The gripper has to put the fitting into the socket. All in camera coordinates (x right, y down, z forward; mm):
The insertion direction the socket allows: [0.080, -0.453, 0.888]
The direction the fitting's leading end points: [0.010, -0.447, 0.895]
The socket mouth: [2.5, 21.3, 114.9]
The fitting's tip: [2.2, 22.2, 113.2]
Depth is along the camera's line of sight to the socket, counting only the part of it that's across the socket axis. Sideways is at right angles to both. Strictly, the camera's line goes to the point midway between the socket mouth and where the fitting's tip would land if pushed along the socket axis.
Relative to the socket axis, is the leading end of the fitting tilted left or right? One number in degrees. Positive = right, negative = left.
-4
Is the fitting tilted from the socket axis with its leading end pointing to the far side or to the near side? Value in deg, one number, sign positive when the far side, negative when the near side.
1
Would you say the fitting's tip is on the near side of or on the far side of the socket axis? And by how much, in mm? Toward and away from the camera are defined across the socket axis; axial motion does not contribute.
0 mm
